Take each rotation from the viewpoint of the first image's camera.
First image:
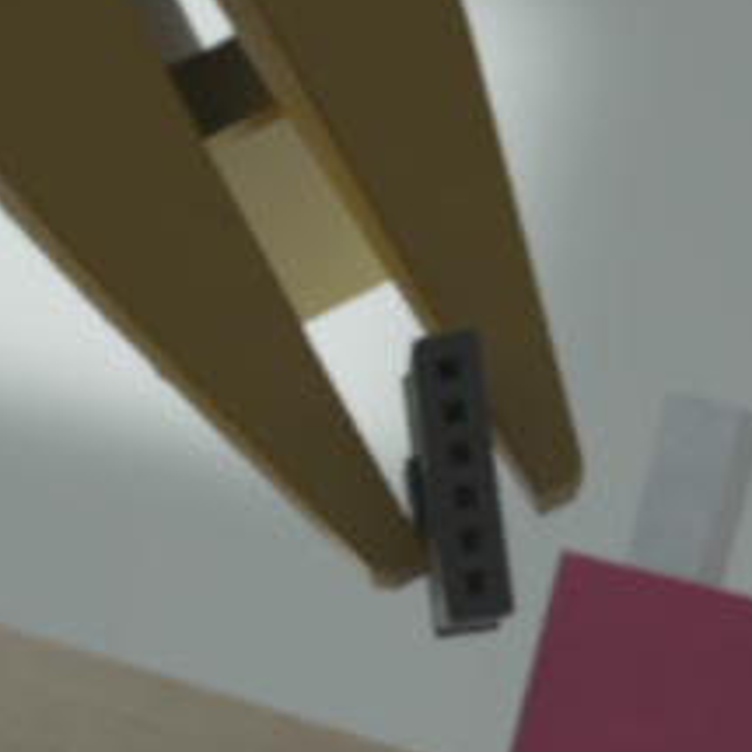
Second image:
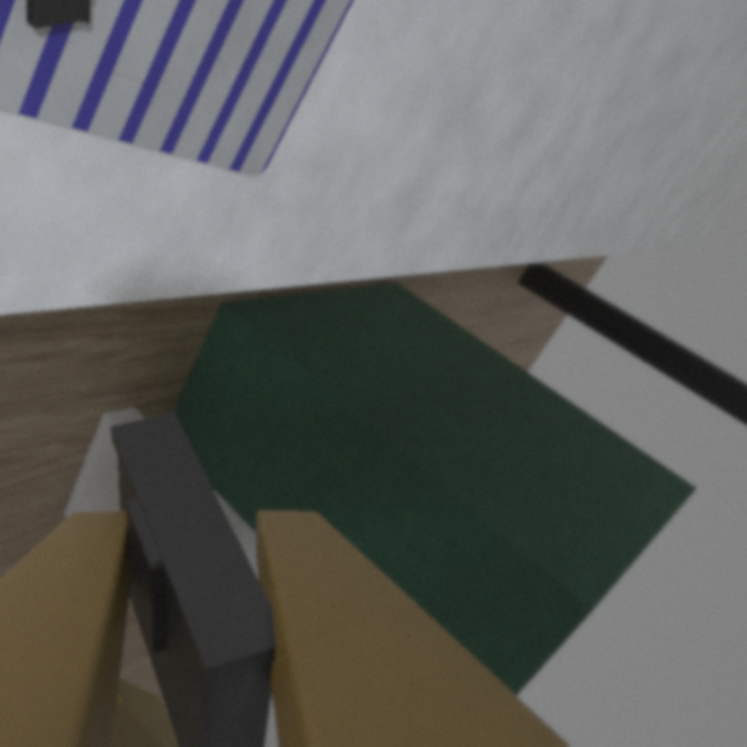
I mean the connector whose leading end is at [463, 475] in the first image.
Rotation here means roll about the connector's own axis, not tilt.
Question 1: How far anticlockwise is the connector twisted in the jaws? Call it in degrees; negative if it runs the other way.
-19
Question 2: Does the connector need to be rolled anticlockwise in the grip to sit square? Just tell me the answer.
Yes
